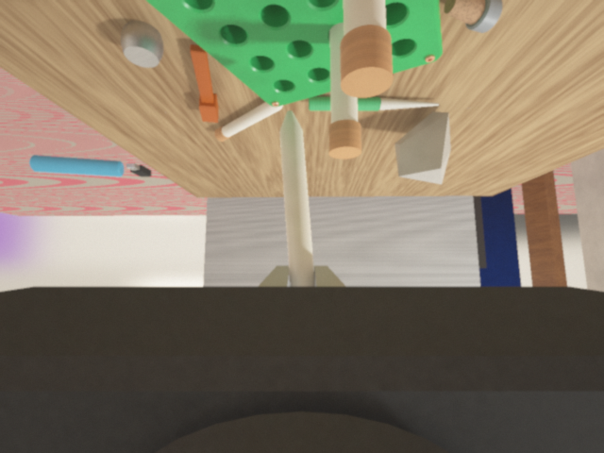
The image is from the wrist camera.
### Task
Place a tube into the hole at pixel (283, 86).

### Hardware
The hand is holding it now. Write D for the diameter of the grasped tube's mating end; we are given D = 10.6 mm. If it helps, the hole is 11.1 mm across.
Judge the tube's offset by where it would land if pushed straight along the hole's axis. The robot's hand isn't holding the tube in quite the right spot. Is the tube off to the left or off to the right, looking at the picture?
It's off to the right.

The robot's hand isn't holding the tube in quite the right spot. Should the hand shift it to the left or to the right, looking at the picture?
It should shift it to the left.

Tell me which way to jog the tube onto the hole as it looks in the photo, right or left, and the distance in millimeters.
Left, 2.9 millimeters

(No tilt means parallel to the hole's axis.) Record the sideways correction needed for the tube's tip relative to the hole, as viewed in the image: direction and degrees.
Right, 4.4°

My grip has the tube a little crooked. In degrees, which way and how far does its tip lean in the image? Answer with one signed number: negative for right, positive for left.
4.4°

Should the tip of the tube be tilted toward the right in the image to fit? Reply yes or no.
yes

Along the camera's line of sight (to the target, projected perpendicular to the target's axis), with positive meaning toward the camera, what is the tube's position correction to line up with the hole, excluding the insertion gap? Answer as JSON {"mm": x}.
{"mm": -20.3}
